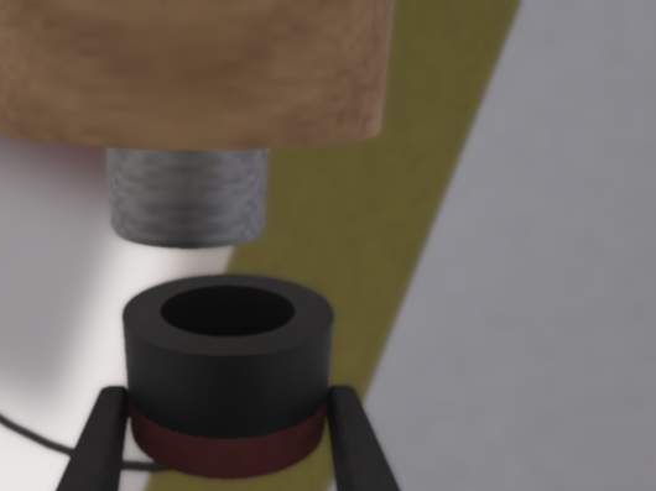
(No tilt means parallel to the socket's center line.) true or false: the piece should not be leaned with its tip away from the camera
false
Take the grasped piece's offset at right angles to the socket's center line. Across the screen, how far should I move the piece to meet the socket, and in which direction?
6.2 mm to the right
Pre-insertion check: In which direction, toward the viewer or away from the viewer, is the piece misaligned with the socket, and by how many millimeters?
Toward the viewer, 18.0 mm
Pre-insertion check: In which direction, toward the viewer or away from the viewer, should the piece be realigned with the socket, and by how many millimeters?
Away from the viewer, 18.0 mm
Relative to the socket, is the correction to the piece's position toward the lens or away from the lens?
Away from the lens
